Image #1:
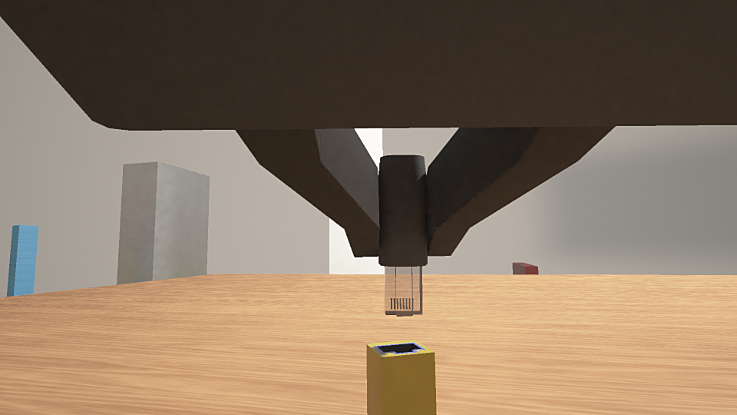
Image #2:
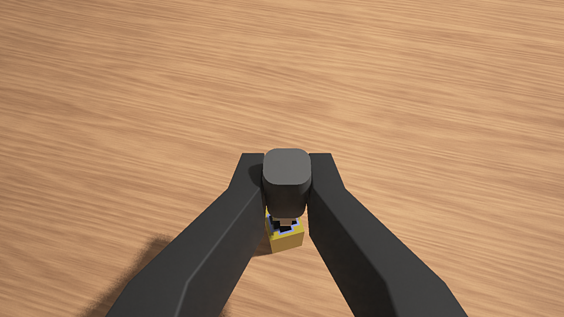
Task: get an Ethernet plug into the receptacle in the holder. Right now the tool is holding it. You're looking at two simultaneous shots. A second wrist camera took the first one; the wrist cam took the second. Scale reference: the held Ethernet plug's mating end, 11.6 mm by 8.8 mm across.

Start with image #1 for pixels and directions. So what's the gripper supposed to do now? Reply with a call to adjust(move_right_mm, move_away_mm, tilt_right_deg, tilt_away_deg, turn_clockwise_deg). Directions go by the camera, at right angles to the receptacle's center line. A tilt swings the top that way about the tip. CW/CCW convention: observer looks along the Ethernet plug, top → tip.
adjust(-1.5, 0.5, -1, 2, -15)
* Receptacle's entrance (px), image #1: [399, 347]
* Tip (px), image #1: [403, 312]
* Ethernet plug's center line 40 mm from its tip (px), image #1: [401, 186]
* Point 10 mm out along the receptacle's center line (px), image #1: [398, 315]
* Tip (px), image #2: [285, 213]
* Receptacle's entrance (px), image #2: [282, 219]
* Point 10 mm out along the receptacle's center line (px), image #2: [282, 213]
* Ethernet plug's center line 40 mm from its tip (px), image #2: [286, 178]
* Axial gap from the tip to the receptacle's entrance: 10.8 mm
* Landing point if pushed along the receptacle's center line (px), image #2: [285, 220]
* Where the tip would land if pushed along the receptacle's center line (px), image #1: [403, 348]
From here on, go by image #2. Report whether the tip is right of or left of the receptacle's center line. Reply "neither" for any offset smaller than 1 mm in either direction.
Right
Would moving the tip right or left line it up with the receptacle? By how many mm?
Left, 1.4 mm
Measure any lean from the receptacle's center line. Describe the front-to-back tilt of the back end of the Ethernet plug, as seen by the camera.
Leaning toward the camera
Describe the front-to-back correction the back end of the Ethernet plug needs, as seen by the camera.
Leaning away from the camera
